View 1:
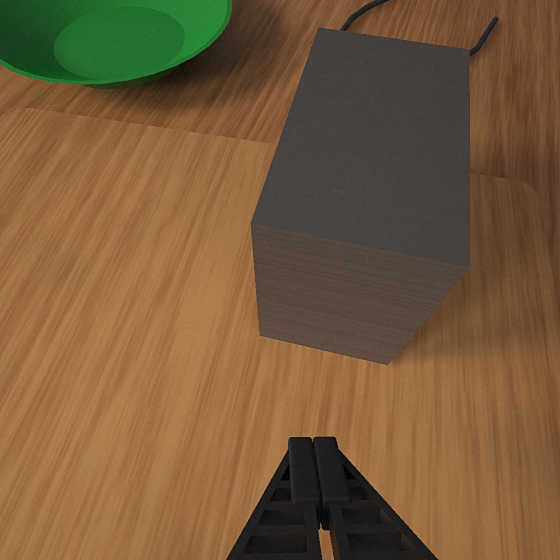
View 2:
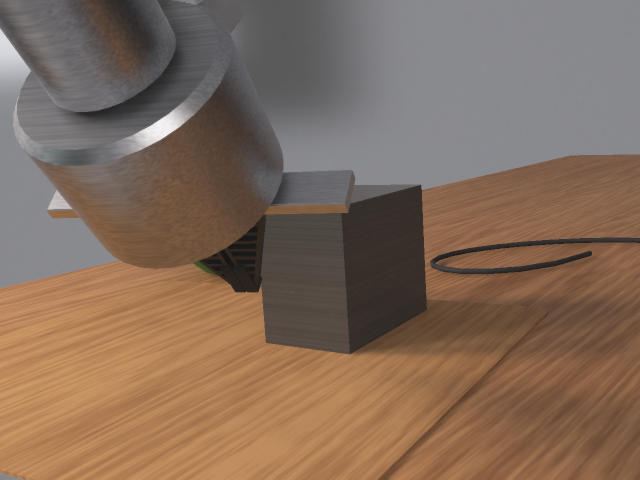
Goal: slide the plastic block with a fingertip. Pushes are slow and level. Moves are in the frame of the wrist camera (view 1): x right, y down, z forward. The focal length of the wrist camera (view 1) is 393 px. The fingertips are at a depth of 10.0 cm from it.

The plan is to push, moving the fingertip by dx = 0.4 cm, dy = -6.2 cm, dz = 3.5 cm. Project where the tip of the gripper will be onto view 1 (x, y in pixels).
(315, 225)

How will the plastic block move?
It slides, and turns clockwise by about 10° (seen from above).
